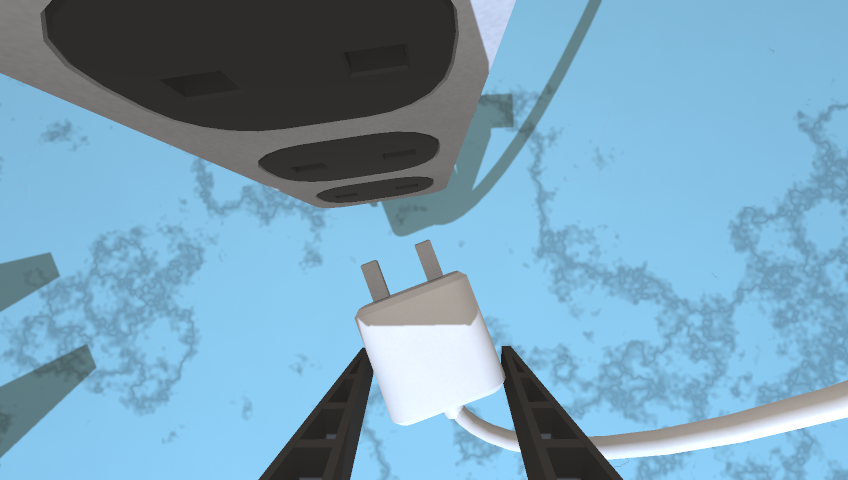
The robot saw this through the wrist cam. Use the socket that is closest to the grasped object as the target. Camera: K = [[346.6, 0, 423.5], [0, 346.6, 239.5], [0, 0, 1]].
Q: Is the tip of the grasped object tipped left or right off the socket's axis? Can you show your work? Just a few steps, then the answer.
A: Tip at (395, 252)
50 mm back along its center line: (441, 376)
If it were straight, that would be at (414, 382)
The difference has a component of 27.3 px right
At about 2.64 px/mm, that's 27.3 / 2.64 = 10.3 mm
Its tail end leans asin(10.3 / 50) = 12° that way, so its tip points left
So: left

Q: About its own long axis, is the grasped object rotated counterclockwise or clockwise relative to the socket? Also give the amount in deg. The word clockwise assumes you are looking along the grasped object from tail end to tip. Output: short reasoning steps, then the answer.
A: Across its tip, its midline runs from (361, 265) to (429, 239)
Matched to the socket, that would run from (360, 265) to (429, 239)
So it's rolled about 1° counterclockwise
So: counterclockwise, 1°

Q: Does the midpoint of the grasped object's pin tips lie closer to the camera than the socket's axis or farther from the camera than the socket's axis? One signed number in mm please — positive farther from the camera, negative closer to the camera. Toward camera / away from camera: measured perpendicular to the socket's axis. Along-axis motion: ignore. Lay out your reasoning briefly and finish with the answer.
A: Tip at (395, 252), socket at (377, 191)
Gap along the axis ≈ 22.8 mm
Pushed straight in, it lands at (386, 194)
Its miss has a component of 4.0 px farther from the camera
Scale that way ≈ 0.49 px/mm
Offset = 4.0 / 0.49 = 8.2 mm
So: 8.2

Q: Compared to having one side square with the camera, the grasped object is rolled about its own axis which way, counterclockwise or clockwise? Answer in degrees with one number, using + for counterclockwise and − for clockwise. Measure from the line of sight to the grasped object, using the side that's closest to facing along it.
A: 6

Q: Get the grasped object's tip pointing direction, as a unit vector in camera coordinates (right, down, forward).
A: [-0.36, -0.93, 0.06]

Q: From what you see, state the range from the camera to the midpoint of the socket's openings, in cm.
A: 12.8 cm

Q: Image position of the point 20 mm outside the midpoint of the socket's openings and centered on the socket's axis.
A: (385, 245)

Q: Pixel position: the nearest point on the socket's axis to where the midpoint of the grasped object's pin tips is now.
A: (386, 253)

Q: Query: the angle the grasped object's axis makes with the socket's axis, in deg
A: 12°
